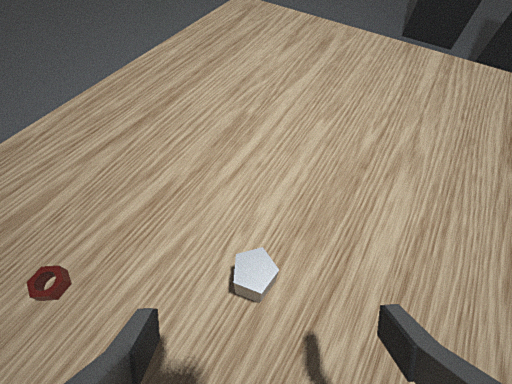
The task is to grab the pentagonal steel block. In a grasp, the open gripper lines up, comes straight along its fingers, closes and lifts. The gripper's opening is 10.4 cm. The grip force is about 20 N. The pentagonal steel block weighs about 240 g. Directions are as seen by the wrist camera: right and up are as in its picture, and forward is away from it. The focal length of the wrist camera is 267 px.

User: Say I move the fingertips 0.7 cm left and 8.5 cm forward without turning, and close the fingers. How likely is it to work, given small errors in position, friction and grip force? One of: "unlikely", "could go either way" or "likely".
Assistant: could go either way

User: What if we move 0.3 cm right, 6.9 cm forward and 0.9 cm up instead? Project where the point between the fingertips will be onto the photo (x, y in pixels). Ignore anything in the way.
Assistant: [269, 263]

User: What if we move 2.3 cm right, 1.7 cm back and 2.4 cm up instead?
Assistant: [328, 284]

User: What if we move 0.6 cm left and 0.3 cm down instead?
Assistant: [258, 327]

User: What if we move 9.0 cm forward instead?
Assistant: [264, 268]

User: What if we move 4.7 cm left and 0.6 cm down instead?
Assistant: [170, 334]

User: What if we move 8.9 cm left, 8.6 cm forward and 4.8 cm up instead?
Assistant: [152, 208]

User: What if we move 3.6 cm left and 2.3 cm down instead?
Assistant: [194, 370]
